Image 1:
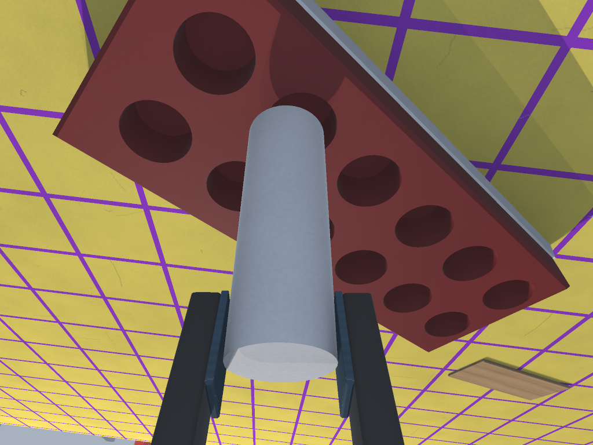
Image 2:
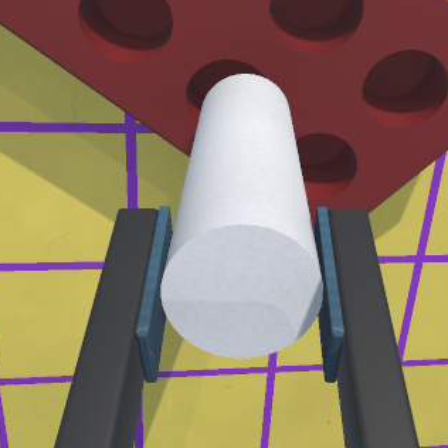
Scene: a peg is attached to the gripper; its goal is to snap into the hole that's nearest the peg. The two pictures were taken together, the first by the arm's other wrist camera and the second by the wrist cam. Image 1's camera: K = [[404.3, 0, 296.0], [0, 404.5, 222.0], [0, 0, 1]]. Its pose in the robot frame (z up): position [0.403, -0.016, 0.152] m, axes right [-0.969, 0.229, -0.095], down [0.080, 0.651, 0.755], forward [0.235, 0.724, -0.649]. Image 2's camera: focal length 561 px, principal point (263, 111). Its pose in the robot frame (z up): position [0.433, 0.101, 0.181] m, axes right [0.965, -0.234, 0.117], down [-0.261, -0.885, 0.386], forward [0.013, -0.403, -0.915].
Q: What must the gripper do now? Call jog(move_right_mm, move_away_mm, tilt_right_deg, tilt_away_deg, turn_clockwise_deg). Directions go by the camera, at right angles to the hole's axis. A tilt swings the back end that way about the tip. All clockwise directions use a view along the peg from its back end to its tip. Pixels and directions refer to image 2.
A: jog(-4.2, -0.5, 0, 9, 0)
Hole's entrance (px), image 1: (301, 126)
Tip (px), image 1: (286, 136)
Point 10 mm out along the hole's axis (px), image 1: (301, 145)
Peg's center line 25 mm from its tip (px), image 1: (284, 205)
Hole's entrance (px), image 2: (228, 99)
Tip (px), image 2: (245, 116)
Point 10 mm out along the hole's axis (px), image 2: (227, 120)
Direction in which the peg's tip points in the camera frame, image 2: [-0.02, -0.35, 0.94]
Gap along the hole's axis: 7 mm
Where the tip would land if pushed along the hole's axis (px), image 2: (245, 102)
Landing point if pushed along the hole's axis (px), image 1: (286, 124)
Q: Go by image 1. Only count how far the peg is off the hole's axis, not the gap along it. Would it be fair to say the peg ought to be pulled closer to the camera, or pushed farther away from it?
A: pushed
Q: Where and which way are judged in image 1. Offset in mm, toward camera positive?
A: 1 mm
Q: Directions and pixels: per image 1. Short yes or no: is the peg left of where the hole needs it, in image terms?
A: Yes
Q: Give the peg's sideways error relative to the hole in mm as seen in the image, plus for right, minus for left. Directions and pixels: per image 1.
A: -4 mm
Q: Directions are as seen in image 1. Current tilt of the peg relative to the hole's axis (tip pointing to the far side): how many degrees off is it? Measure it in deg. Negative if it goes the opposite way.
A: -8.6
